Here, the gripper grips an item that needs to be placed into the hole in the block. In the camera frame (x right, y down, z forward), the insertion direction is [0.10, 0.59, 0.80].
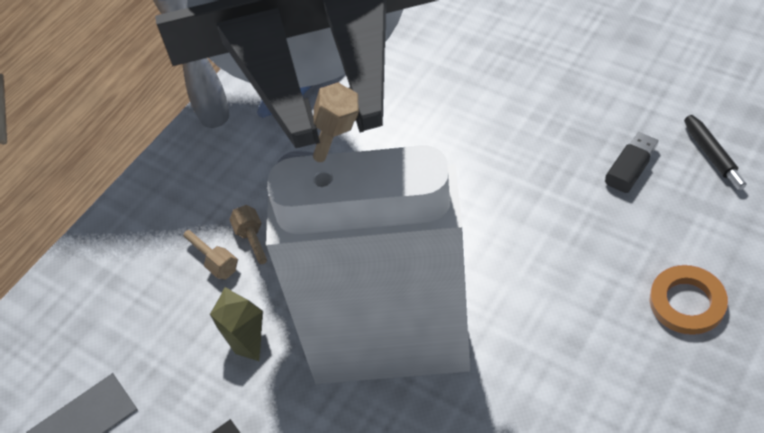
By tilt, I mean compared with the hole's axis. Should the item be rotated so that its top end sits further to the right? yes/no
no
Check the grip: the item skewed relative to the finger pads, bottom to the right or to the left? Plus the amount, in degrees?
left, 18 deg
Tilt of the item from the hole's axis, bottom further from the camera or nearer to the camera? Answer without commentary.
further
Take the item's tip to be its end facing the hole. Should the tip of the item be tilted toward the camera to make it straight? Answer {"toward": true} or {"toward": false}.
{"toward": true}
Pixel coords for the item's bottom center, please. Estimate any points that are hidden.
[319, 157]
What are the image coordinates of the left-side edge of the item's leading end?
[313, 157]
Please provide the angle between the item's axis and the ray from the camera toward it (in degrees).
35 deg
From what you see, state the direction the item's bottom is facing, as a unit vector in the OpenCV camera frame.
[-0.25, 0.49, 0.83]
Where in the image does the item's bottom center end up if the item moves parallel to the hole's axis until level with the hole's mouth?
[323, 177]
